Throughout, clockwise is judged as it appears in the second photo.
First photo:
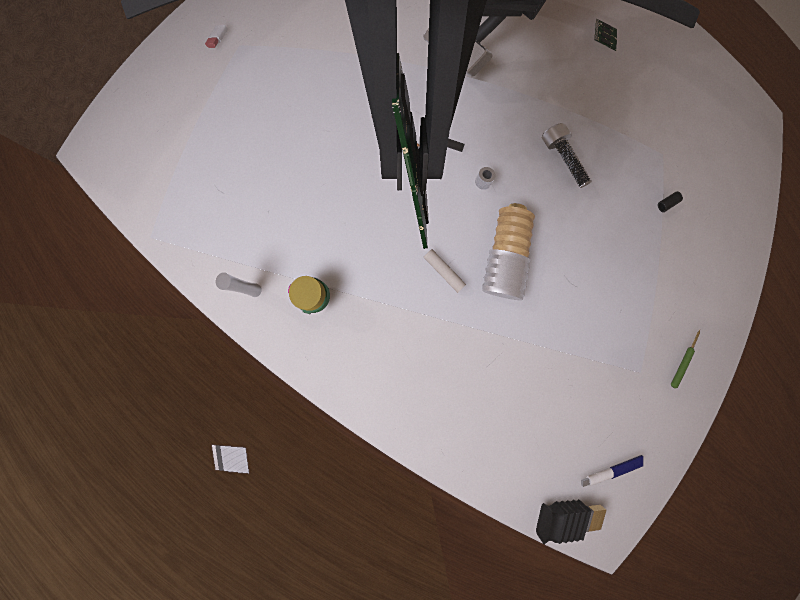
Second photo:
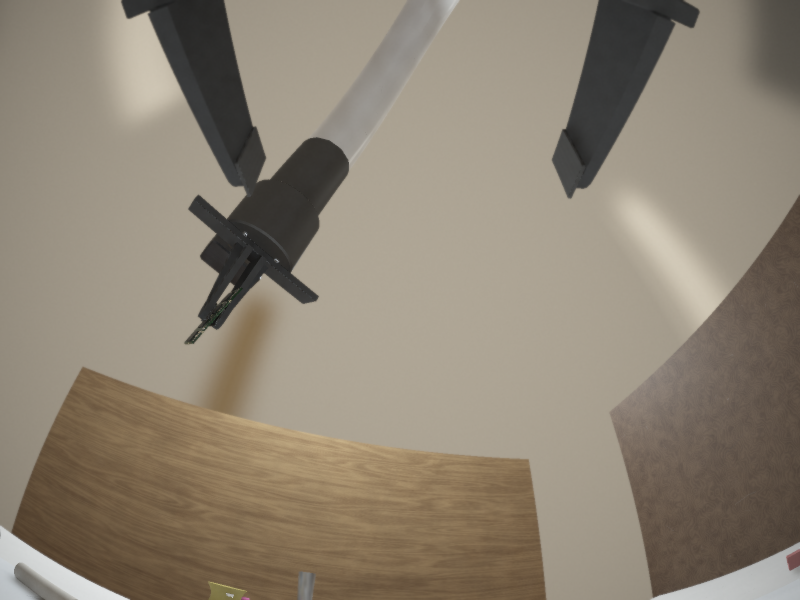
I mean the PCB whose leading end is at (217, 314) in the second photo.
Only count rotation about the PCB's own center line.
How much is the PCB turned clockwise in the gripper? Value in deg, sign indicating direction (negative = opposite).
+10.1
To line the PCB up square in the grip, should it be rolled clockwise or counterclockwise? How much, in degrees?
counterclockwise, 10.1°
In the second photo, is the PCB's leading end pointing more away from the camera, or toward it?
toward
